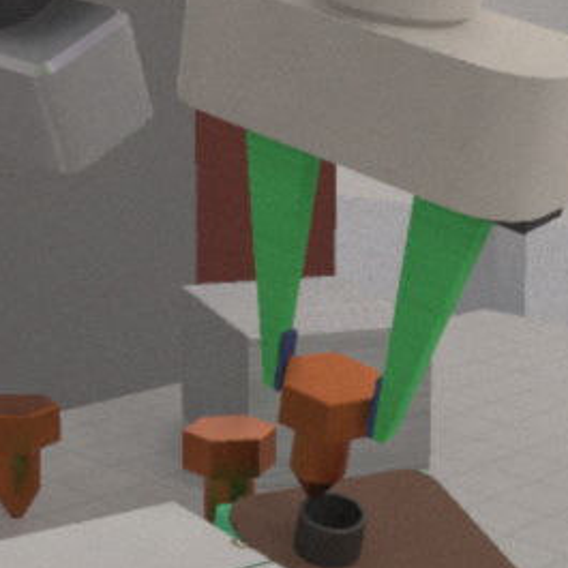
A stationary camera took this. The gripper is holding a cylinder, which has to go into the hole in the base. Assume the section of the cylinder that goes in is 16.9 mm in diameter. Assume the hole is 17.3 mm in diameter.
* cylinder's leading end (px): (313, 495)
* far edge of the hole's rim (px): (335, 494)
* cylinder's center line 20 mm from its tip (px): (322, 438)
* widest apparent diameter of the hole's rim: 59 px
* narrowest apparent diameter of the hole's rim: 34 px
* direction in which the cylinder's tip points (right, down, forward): [-0.14, 0.92, 0.37]
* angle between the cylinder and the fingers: 0°
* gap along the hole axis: 1.3 mm
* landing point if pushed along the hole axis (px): (312, 499)
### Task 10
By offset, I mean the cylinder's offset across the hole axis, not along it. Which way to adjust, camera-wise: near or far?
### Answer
Near.
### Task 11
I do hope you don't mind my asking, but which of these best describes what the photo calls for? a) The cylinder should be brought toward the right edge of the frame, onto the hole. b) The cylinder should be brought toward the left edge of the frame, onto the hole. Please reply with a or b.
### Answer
a
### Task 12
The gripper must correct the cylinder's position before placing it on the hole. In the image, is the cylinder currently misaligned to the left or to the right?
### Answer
To the left
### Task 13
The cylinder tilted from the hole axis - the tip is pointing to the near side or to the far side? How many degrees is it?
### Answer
0°
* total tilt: 0°
